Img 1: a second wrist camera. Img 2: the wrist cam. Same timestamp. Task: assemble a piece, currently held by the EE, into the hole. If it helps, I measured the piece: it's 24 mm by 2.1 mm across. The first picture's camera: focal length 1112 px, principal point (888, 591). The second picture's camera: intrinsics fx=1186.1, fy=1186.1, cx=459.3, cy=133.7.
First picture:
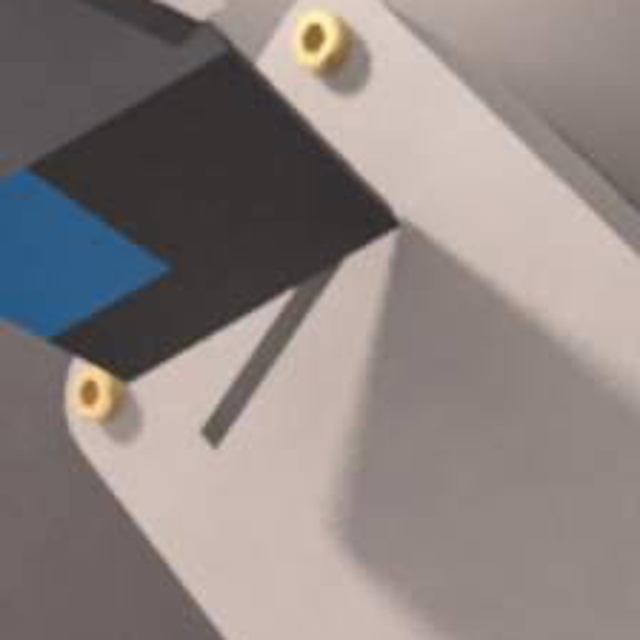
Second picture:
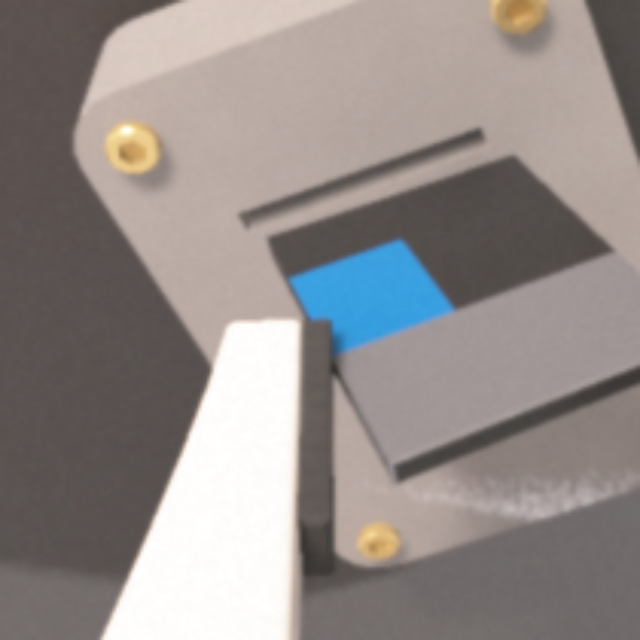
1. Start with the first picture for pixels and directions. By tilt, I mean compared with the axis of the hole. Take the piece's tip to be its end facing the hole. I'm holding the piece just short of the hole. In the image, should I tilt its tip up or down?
Up

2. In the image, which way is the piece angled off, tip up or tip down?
Tip down

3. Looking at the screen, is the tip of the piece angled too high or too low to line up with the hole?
Too low

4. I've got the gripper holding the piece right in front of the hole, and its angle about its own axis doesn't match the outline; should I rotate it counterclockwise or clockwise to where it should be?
Rotate it 13° counterclockwise.

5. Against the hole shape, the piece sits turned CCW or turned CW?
CW

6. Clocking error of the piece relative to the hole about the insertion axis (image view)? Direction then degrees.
CW 13 deg

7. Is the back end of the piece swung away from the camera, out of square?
No

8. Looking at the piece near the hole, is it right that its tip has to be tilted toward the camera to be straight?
Yes

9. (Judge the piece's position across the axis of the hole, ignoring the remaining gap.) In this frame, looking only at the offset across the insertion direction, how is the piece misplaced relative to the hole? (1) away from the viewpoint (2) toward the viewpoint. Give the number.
2

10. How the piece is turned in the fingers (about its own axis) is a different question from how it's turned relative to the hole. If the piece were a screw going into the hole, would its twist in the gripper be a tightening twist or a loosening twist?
It would be a loosening twist of 10 degrees.

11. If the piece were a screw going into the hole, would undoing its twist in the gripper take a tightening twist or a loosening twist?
It would take a tightening twist of 10 degrees.

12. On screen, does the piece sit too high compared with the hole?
Yes

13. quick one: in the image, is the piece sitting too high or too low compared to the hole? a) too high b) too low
a
